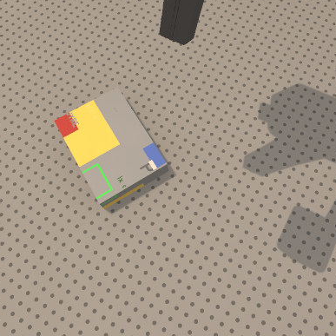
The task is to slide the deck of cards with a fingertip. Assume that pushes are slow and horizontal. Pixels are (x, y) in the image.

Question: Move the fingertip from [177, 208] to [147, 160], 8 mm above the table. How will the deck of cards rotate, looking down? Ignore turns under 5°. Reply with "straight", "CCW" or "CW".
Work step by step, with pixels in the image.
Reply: In the image, it goes mostly up.
The center of mass is at [111, 145].
The push's line passes right of the center of mass.
Pushing up, right of the center of mass, turns it counterclockwise.
Answer: CCW
